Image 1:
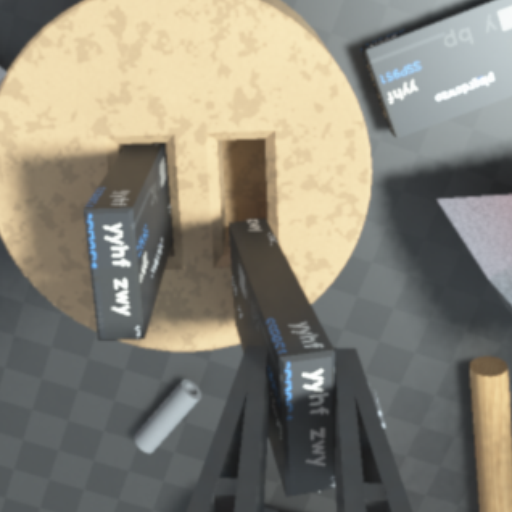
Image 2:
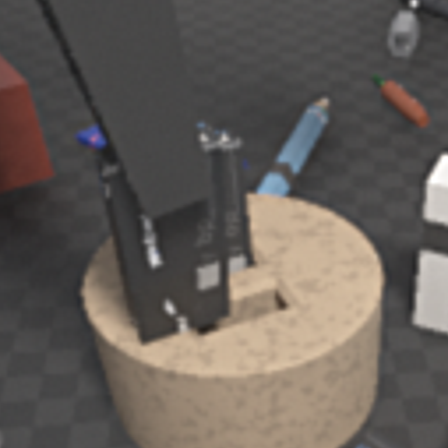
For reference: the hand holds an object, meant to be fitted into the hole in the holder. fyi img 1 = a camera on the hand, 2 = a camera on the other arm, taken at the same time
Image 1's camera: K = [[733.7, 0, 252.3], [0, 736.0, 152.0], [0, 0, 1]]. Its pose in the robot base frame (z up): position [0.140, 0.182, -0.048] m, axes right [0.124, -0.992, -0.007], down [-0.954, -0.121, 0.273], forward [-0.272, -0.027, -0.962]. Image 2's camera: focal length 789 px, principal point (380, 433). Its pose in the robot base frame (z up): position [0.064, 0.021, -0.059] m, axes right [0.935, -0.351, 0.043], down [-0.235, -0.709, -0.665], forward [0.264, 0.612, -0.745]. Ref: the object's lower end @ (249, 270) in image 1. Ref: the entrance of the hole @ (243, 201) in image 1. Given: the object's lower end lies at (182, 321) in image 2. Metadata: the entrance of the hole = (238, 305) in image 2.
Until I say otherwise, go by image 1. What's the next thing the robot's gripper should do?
Tilt the object's back end 10° left, pivoting on its tip. Shift the object 1.8 mm left and 14.7 mm to the near side. Then guide it straight in.
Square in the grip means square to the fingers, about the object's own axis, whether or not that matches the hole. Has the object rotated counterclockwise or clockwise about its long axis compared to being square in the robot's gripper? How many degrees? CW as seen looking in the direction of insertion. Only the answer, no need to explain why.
2° counterclockwise
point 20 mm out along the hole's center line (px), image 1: (241, 240)
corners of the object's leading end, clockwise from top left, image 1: (230, 223), (262, 220), (267, 315), (237, 319)
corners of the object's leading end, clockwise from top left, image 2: (134, 326), (217, 299), (228, 317), (144, 345)
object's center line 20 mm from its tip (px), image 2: (174, 262)
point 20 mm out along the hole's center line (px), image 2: (230, 237)
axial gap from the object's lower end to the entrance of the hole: 0.8 mm
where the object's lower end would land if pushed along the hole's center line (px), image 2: (182, 324)
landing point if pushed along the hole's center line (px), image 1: (249, 269)
